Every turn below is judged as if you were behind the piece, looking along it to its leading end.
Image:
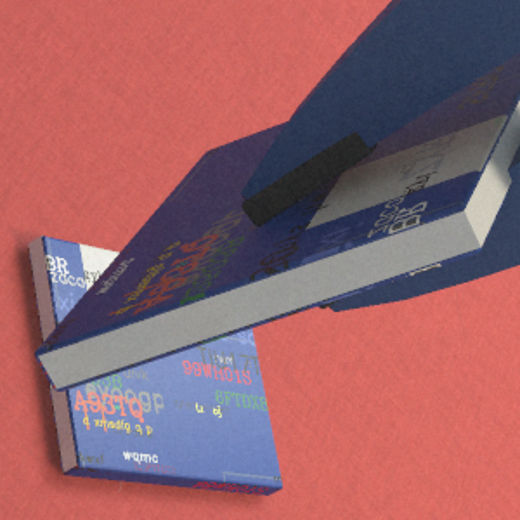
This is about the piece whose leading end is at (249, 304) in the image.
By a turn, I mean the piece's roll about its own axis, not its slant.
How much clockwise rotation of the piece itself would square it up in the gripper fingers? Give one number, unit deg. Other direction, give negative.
12

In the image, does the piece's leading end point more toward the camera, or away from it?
Toward

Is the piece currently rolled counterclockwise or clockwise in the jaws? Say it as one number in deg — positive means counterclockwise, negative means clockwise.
12
